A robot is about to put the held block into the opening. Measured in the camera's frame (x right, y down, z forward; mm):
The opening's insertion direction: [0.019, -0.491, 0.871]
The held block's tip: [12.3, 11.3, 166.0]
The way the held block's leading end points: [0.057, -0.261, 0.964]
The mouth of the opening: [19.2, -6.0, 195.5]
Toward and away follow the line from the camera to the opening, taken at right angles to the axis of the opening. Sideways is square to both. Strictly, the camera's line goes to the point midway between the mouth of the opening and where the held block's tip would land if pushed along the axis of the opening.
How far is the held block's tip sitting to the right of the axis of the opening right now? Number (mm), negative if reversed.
-6.2
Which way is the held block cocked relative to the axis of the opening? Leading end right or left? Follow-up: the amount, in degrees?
0°
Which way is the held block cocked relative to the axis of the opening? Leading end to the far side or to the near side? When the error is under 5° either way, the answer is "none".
far side
